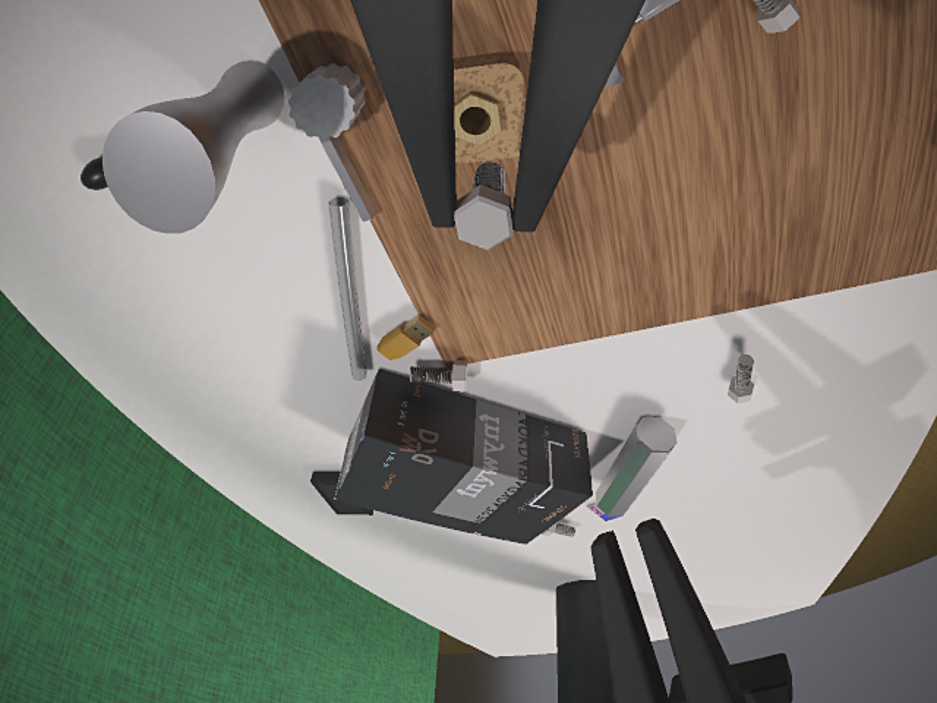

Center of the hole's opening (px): (475, 121)
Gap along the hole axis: 23 mm
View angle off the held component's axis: 26°
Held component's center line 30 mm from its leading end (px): (483, 221)
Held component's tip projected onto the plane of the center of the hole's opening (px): (491, 148)
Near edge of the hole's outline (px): (476, 106)
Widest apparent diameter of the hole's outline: 31 px
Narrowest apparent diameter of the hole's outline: 28 px

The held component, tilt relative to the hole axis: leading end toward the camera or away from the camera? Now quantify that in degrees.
Toward, 1°
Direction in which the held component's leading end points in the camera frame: [0.10, -0.72, 0.69]

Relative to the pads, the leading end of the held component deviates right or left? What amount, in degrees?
Right, 3°
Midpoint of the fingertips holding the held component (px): (484, 217)
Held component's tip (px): (490, 174)
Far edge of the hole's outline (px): (474, 135)

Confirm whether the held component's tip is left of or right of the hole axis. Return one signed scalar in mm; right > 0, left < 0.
+7

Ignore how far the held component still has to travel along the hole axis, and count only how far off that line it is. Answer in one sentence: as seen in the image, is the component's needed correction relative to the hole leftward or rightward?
Its needed correction is leftward.

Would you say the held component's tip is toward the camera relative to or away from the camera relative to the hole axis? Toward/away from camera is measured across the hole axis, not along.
Away

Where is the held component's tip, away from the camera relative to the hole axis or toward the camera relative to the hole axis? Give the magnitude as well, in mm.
Away, 10 mm
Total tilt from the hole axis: 3°
